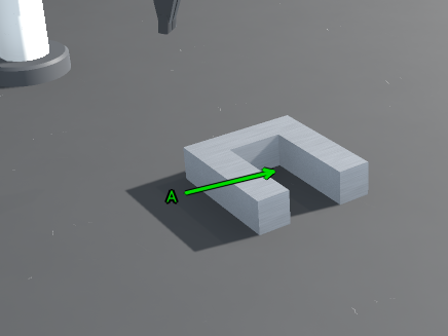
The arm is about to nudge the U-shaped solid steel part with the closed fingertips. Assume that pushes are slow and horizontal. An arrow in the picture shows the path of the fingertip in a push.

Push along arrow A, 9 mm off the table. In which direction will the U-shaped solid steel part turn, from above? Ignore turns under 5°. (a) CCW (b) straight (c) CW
b
